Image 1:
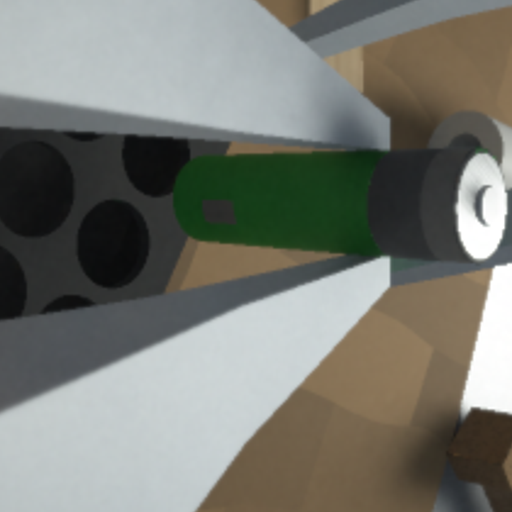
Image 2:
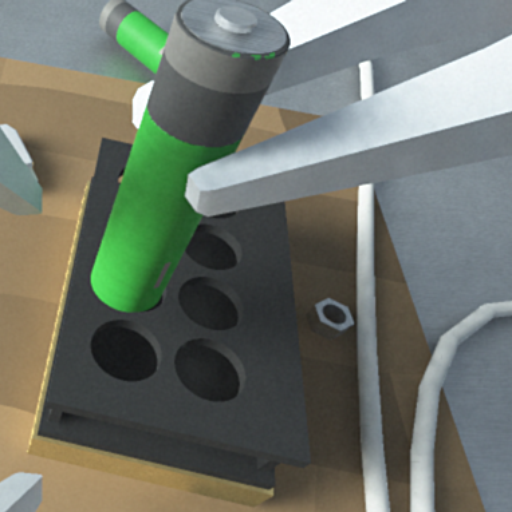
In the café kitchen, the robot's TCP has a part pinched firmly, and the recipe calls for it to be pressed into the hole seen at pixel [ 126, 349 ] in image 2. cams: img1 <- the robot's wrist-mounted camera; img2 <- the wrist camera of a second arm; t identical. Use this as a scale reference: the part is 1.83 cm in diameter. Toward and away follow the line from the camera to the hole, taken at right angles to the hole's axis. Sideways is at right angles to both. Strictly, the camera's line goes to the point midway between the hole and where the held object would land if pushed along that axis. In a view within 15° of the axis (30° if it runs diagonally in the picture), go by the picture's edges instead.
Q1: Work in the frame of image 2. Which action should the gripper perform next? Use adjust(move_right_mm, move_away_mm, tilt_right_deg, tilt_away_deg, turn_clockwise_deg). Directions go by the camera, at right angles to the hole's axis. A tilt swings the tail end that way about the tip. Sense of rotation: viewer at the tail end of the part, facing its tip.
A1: adjust(7.0, -6.7, 0, 0, 0)
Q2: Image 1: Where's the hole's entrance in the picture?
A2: [157, 154]
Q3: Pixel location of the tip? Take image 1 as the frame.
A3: [205, 198]
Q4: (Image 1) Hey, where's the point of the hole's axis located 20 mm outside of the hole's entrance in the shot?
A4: [214, 152]
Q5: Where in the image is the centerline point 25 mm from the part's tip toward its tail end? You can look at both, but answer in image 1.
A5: [292, 200]
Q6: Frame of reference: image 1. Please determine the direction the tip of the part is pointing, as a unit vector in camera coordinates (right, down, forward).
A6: [-0.81, 0.00, 0.58]
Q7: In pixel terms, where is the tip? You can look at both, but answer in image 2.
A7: [126, 283]
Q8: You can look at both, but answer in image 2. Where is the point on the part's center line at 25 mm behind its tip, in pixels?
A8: [156, 212]
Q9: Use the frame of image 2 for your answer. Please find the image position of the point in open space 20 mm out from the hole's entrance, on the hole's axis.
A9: [147, 306]
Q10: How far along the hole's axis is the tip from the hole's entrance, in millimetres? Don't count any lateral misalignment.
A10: 16.8 mm
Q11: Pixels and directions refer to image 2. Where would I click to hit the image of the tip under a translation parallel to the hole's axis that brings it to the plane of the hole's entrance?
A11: [110, 321]
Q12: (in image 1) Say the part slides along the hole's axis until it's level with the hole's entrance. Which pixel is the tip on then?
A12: [157, 196]
